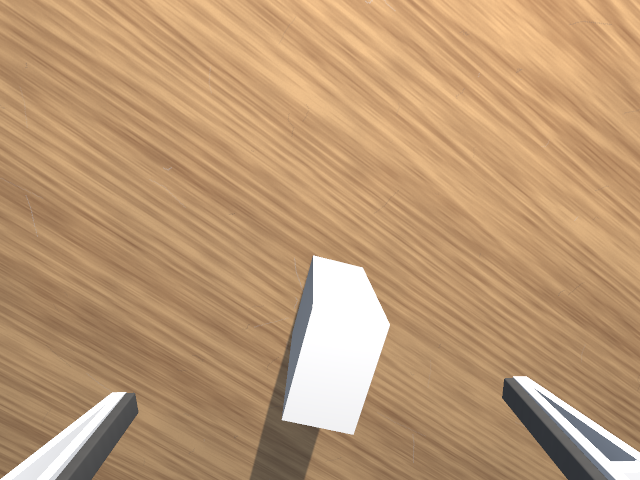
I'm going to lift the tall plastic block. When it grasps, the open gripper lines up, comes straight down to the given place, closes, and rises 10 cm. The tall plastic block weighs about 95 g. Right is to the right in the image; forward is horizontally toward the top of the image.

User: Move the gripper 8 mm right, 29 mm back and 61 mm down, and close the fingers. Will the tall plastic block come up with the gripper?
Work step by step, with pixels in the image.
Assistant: Open fingertips: [231, 362] and [437, 355]
Their height above the table: 48 mm
Way in: clear.
The fingers overlap it by 22 mm from their tips.
Width at the pads: 31 mm
Once gripped, the pads press on it about 10° from head-on.
Weight: about 95 g
Center of mass: [329, 329], 8 mm horizontally from the middle of where it's gripped
The pads can hold that.
Answer: Yes

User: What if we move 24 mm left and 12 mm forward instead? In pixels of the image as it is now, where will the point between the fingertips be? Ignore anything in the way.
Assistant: [224, 355]

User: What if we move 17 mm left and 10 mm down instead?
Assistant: [261, 371]

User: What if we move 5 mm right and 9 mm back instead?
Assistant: [340, 425]

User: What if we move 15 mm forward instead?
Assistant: [321, 340]

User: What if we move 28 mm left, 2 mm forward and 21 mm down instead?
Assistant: [230, 344]

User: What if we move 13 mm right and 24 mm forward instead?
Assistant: [374, 307]

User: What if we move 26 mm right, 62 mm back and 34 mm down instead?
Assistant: [382, 470]

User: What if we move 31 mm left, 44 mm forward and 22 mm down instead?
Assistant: [213, 214]
